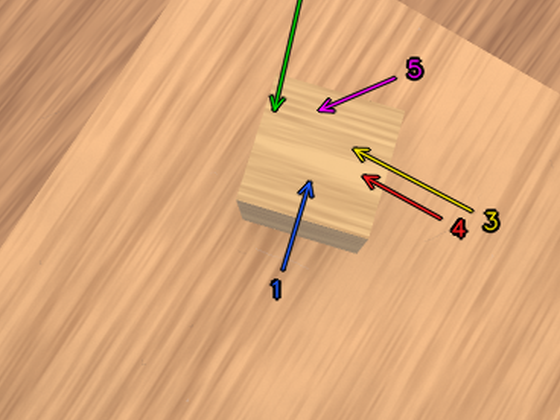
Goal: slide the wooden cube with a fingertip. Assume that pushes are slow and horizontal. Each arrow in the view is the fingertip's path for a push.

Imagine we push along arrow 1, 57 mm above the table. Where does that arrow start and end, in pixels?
From [283, 269] to [309, 182]

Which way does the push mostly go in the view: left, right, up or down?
up

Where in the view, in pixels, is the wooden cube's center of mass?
[318, 168]

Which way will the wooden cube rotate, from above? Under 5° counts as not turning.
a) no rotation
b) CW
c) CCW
a
